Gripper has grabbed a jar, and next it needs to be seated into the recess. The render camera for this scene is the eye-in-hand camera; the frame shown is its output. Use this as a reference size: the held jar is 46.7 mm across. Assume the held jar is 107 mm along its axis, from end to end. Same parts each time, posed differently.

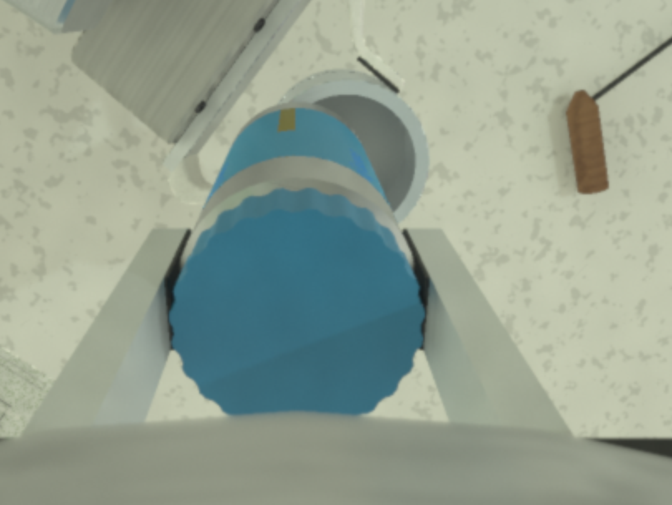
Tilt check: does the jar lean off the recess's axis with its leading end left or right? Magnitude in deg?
0 degrees
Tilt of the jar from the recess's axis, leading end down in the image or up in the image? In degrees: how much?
0 degrees
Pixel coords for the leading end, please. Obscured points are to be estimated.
(297, 171)
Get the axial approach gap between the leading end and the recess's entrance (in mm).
1.3

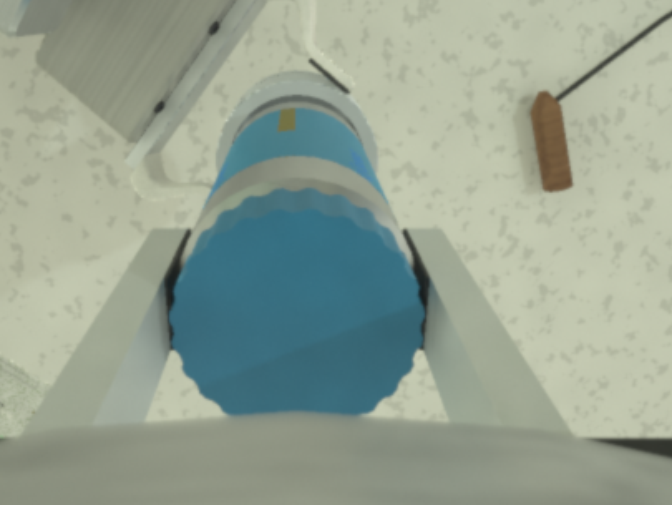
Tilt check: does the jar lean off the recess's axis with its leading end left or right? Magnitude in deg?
0 degrees
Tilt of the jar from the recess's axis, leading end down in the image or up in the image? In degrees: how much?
0 degrees
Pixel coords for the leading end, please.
(297, 171)
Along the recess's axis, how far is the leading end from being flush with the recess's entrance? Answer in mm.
Unclear when looking along the axis: probably 5 to 27 mm. A side view would help.

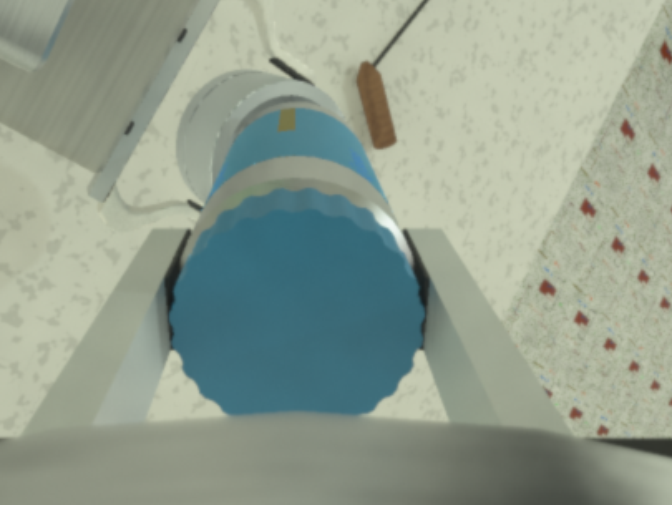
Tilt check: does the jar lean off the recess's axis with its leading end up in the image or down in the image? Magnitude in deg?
13 degrees up
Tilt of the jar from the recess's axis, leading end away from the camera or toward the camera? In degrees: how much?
28 degrees away
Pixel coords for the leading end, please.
(297, 171)
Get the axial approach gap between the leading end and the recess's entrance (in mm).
12.2

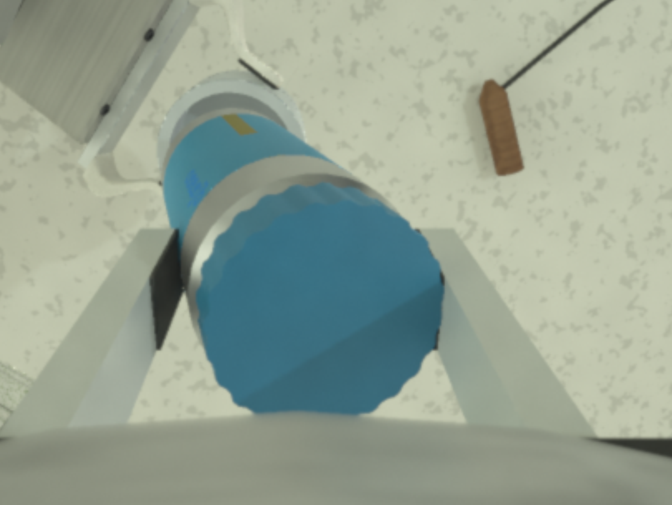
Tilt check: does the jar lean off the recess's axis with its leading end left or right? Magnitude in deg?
15 degrees left
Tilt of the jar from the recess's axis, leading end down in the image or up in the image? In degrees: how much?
1 degree down
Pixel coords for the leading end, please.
(232, 178)
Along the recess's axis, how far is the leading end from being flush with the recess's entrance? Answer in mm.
Unclear when looking along the axis: probably 25 to 50 mm. A side view would help.

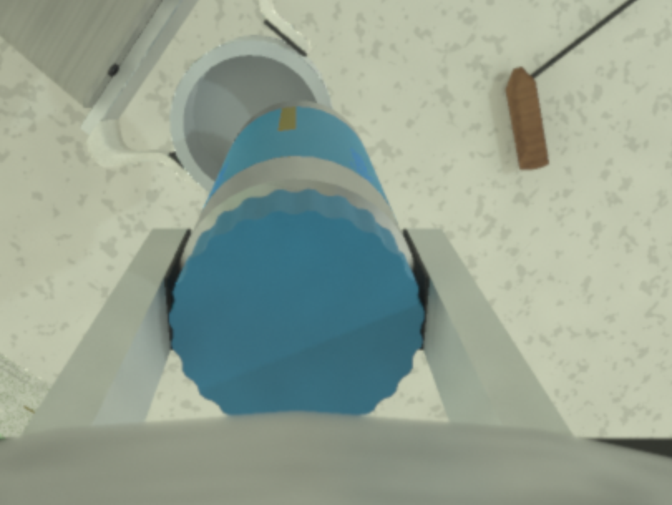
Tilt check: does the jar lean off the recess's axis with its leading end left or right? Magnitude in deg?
0 degrees
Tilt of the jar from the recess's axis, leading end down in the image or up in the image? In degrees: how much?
0 degrees
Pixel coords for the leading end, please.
(297, 170)
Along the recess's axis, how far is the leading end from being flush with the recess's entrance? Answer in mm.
Unclear when looking along the axis: probably 6 to 28 mm. A side view would help.
